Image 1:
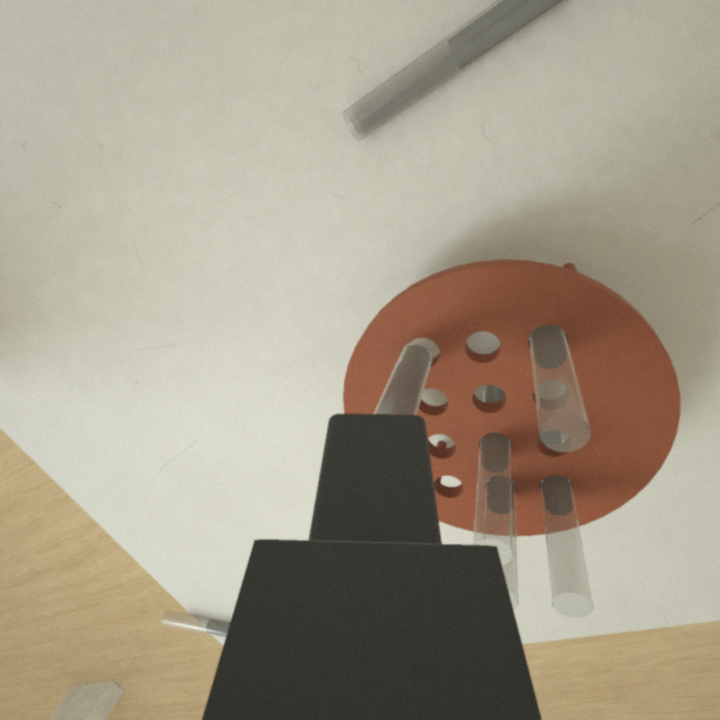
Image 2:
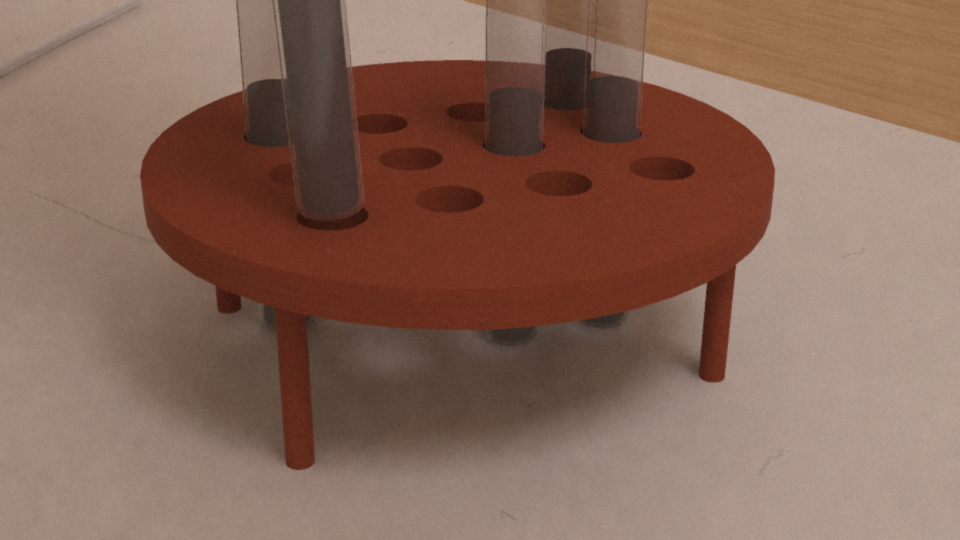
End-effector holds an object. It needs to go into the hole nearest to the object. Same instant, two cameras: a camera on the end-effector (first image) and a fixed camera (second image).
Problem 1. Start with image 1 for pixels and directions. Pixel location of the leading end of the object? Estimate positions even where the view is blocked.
[417, 354]
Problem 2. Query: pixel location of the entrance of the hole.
[422, 353]
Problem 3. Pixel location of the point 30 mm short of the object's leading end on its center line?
[402, 396]
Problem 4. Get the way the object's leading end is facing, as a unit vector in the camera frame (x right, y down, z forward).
[0.25, -0.44, 0.87]
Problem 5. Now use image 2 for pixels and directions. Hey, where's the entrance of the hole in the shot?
[332, 215]
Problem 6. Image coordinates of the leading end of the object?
[331, 208]
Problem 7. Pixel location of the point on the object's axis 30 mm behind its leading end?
[312, 29]
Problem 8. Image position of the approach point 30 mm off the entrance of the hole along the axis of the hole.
[324, 38]
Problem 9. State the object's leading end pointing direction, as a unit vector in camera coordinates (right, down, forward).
[0.05, 0.90, 0.44]
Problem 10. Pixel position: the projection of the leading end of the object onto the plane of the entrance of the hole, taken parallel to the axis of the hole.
[331, 219]
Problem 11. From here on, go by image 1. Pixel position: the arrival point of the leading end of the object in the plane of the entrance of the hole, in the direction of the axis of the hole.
[418, 352]
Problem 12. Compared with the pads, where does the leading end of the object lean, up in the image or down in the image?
Down
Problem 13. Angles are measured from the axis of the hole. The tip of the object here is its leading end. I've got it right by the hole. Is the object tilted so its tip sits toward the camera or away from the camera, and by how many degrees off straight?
Tip away from the camera, 3°
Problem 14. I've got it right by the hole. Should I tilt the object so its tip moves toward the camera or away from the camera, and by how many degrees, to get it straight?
Tip toward the camera, 3°
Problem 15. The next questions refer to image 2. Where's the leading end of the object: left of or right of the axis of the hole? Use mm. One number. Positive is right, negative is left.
-0.1
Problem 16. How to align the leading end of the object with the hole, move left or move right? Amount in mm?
Right, 0.1 mm
